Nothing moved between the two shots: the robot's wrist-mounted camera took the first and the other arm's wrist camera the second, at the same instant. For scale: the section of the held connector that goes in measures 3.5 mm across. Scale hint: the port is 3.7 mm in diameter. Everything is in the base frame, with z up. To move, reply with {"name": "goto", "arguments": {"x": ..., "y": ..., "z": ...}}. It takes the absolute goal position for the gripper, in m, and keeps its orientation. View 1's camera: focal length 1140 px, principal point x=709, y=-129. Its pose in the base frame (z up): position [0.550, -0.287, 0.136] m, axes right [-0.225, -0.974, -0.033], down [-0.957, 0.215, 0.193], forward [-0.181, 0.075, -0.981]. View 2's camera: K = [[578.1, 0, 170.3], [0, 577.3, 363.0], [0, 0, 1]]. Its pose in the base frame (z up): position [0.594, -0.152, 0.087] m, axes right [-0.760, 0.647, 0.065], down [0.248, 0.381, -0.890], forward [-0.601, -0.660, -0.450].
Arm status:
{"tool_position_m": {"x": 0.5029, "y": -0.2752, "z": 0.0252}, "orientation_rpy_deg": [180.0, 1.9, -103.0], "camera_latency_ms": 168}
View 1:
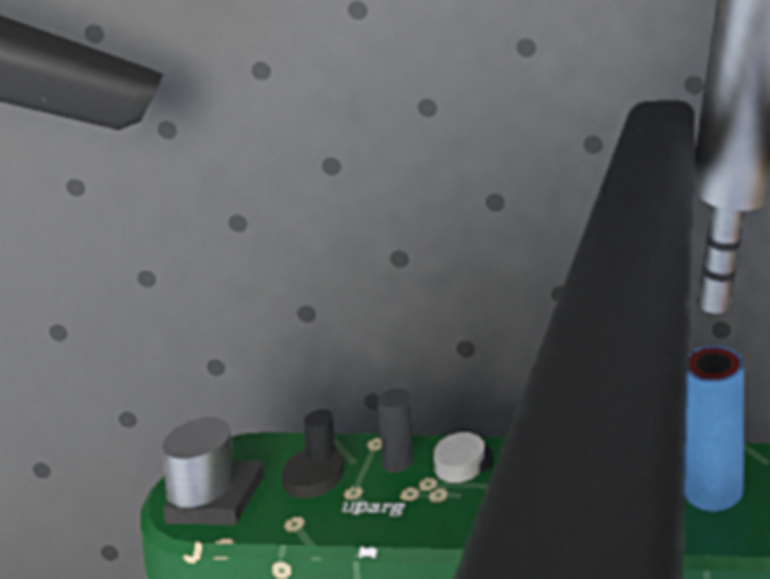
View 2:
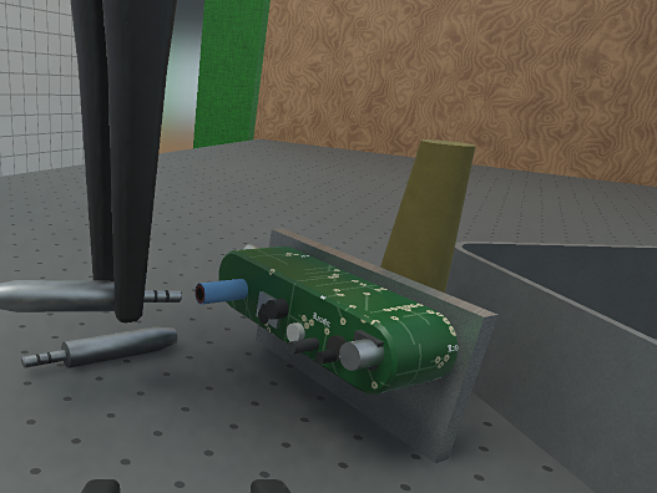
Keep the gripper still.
{"name": "goto", "arguments": {"x": 0.5029, "y": -0.2752, "z": 0.0252}}
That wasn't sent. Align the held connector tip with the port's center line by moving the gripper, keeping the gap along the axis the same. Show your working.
Now at {"x": 0.5029, "y": -0.2752, "z": 0.0252}
Move by {"x": 0.0000, "y": -0.0001, "z": 0.0000}
x: 0.5029 + 0.0000 = 0.5029
y: -0.2752 - 0.0001 = -0.2753
z: 0.0252 + 0.0000 = 0.0252
Final answer: {"name": "goto", "arguments": {"x": 0.5029, "y": -0.2753, "z": 0.0252}}
